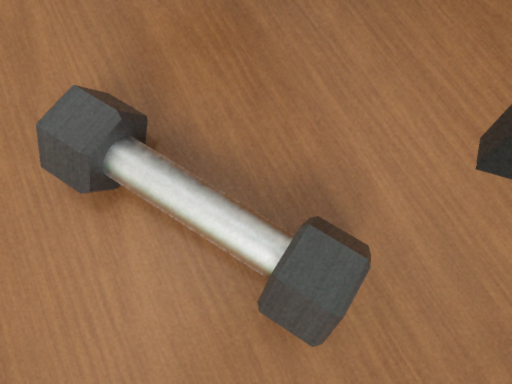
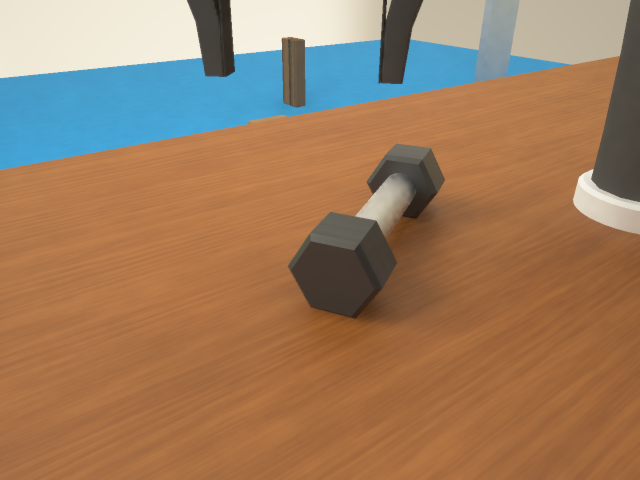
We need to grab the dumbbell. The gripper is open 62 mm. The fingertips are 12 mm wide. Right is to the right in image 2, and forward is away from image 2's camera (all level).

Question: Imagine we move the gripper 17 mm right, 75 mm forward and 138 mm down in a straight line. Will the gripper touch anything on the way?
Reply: Yes.
